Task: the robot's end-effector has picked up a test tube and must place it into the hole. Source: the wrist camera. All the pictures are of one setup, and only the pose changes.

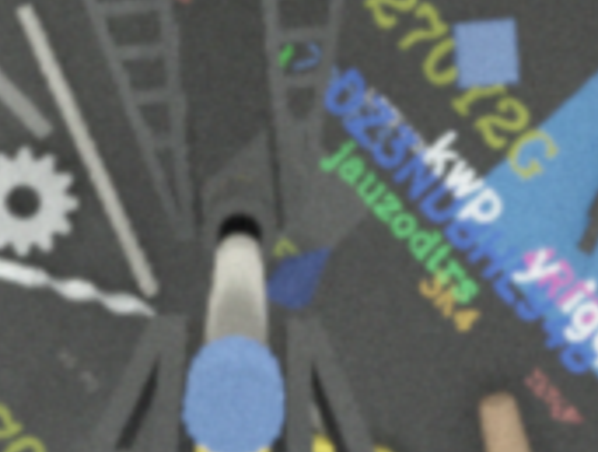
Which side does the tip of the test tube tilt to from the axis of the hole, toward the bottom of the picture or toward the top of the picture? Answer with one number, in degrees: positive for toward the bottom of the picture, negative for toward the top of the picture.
0

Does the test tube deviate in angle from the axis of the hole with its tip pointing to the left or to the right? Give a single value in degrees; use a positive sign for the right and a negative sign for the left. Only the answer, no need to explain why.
0
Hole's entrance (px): [239, 235]
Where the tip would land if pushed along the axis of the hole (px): [239, 235]
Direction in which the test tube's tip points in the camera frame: [0.00, -0.08, 1.00]

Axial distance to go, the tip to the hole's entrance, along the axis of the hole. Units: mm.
Can't tell exactly from nearly end-on: about 22 to 48 mm. A side view would help.

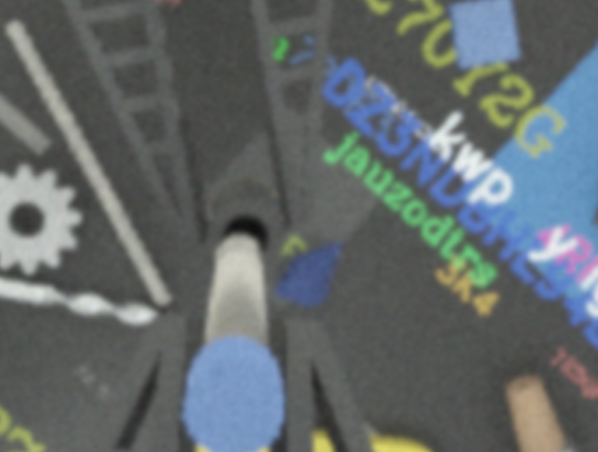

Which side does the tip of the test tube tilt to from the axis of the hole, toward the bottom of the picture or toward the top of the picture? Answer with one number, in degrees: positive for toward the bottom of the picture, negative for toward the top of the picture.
0

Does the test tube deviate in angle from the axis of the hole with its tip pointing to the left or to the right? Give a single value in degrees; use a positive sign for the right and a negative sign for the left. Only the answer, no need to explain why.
0
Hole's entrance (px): [245, 238]
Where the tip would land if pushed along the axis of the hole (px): [239, 240]
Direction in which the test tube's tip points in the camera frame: [0.00, -0.08, 1.00]

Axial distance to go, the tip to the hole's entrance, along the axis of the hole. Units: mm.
Can't tell exactly from nearly end-on: about 14 to 39 mm. A side view would help.

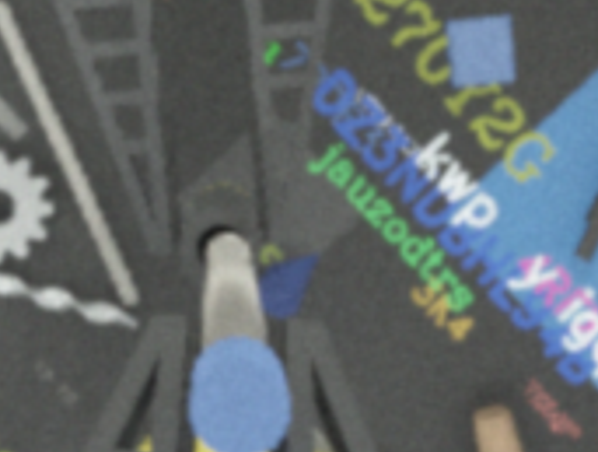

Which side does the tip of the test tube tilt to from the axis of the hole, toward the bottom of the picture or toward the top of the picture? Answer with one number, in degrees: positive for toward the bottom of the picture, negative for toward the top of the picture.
0

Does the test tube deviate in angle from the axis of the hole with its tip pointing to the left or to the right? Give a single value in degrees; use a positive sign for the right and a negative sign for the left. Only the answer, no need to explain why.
-1
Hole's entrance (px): [220, 249]
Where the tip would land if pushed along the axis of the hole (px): [228, 249]
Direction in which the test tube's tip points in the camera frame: [-0.02, -0.08, 1.00]

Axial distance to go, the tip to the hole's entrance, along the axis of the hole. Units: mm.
Can't tell exactly from nearly end-on: about 2 to 25 mm. A side view would help.

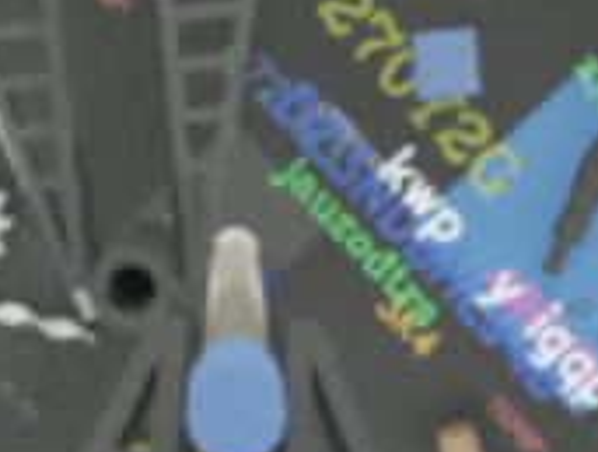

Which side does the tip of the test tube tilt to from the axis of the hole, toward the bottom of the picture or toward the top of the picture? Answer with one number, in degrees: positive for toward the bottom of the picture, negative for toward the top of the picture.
-1

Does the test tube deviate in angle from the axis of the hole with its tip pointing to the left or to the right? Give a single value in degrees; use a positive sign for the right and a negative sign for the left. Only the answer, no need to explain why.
0
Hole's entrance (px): [130, 289]
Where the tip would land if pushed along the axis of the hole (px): [235, 247]
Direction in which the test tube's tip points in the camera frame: [-0.01, -0.10, 1.00]

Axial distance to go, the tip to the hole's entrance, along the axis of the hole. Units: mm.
Can't tell exactly from nearly end-on: about 0 to 19 mm. A side view would help.

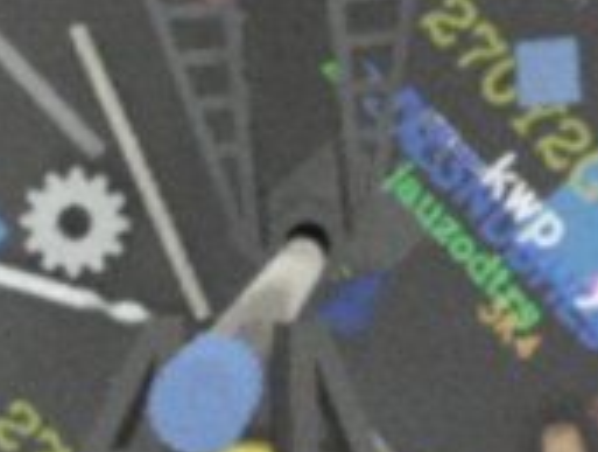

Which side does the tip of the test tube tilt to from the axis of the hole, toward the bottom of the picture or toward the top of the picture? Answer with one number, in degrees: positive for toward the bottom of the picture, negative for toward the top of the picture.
-1

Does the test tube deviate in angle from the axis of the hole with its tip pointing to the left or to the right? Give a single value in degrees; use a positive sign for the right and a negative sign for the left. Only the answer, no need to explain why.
7
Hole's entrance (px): [307, 245]
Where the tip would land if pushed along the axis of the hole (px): [300, 247]
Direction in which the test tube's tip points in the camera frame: [0.16, -0.07, 0.98]

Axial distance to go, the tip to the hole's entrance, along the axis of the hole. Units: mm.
Can't tell exactly from nearly end-on: about 14 to 39 mm. A side view would help.

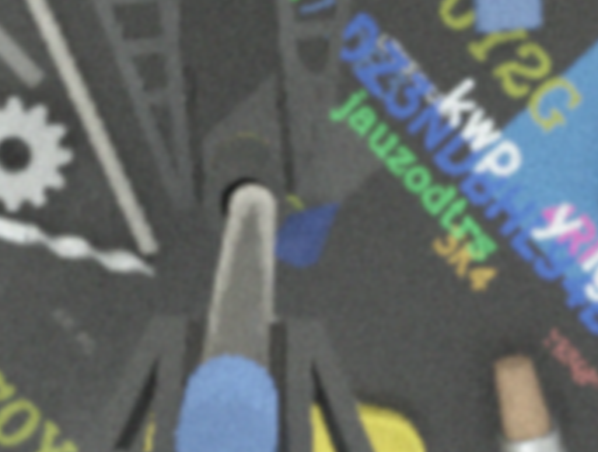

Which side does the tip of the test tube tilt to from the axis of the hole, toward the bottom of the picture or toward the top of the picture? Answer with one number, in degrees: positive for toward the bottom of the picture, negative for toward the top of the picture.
-5

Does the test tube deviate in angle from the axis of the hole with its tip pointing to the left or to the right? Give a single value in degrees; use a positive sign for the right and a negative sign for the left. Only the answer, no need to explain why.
2
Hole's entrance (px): [245, 203]
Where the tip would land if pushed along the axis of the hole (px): [253, 204]
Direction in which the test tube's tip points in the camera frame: [0.04, -0.21, 0.98]

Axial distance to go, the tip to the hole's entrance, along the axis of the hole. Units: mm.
Can't tell exactly from nearly end-on: about 0 to 19 mm. A side view would help.

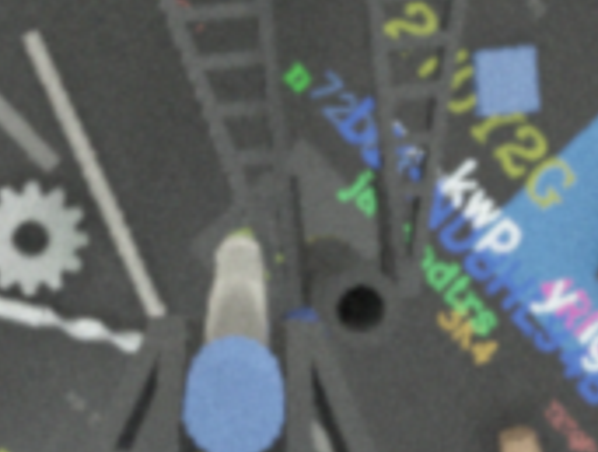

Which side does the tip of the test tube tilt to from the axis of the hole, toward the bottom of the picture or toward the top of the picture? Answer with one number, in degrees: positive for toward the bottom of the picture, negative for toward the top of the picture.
0

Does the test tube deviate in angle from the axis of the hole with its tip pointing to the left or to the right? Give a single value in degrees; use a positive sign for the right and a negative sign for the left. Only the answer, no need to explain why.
4
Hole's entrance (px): [360, 309]
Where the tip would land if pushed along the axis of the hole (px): [235, 249]
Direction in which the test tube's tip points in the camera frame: [0.00, -0.08, 1.00]

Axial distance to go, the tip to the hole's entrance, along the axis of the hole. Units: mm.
Can't tell exactly at this size: about 3 to 27 mm. A closer look would help.
